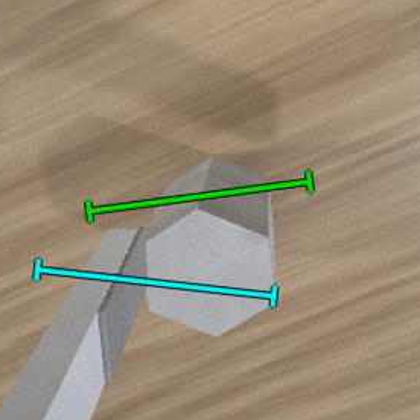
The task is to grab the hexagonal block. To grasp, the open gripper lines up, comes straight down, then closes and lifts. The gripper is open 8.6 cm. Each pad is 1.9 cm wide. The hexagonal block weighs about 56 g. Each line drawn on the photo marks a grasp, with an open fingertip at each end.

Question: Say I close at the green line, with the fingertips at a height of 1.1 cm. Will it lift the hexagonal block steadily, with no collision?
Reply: Yes
